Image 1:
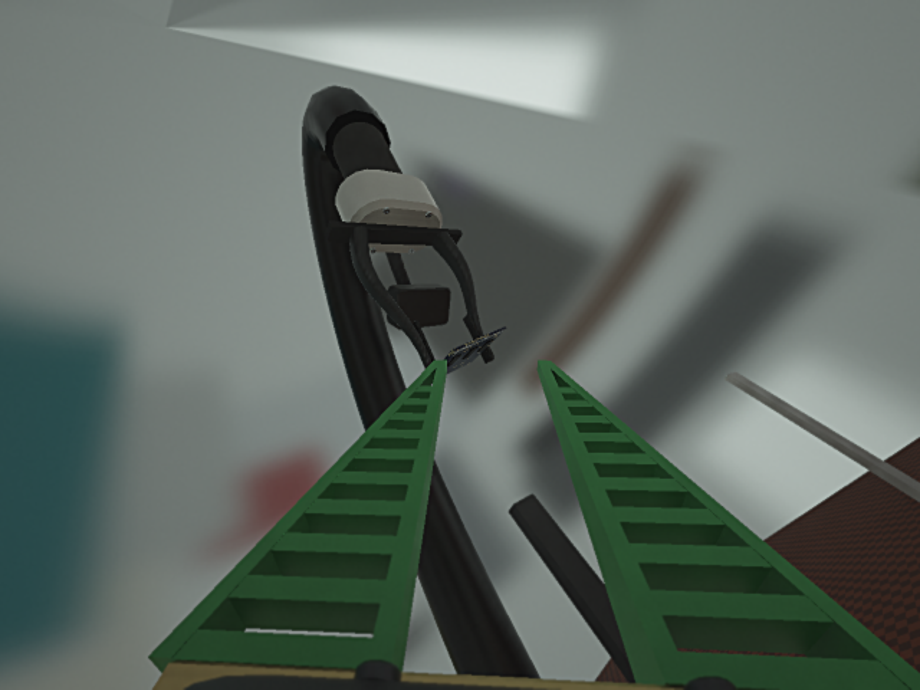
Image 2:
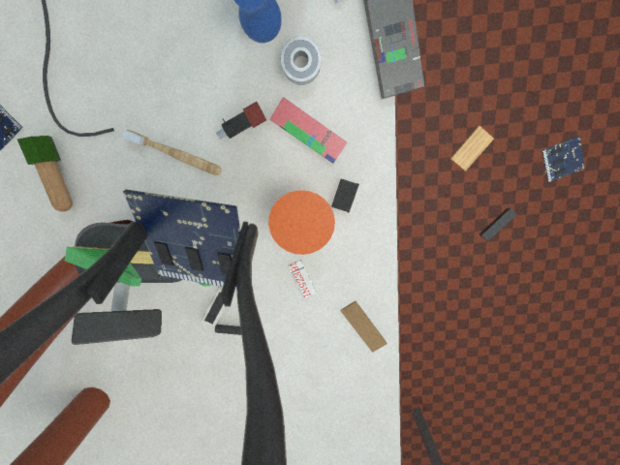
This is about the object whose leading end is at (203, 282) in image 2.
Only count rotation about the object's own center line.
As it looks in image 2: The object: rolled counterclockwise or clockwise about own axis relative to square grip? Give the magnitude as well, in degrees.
Clockwise, 9.9°

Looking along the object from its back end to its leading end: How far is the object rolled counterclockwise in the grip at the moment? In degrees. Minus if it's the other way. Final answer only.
-9.9

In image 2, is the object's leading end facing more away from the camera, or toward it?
Away

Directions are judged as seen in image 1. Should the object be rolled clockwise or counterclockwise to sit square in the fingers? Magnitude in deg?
Clockwise, 9.9°

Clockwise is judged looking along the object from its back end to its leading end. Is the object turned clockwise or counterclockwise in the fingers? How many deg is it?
Clockwise, 9.9°
